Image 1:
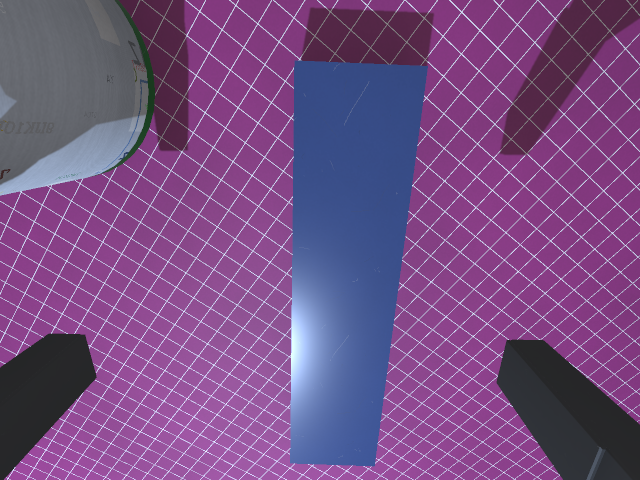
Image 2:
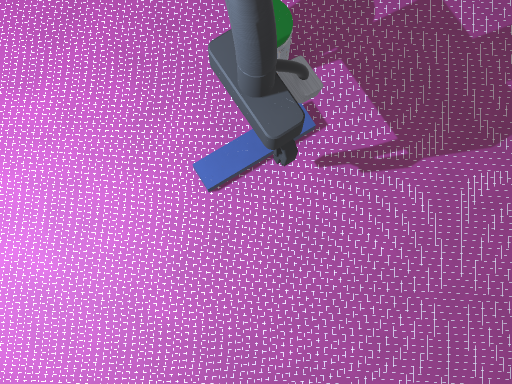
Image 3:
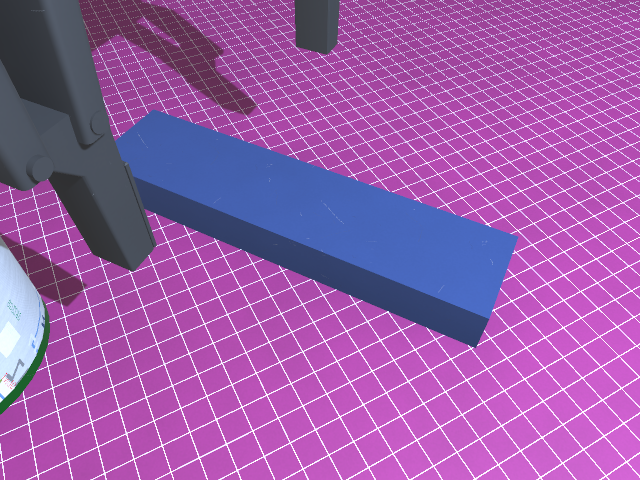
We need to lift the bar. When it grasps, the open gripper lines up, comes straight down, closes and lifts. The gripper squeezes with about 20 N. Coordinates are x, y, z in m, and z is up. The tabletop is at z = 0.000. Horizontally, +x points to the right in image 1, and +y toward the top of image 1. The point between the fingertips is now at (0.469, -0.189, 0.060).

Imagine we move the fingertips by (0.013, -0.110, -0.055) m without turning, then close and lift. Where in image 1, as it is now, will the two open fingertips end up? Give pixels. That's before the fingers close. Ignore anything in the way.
(234, 455) and (433, 458)

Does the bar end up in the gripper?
No.

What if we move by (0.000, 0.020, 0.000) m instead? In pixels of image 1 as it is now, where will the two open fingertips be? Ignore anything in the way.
(71, 285) and (516, 291)

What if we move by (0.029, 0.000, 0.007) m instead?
(190, 375) and (635, 381)

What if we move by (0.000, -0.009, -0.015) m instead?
(130, 348) and (470, 352)
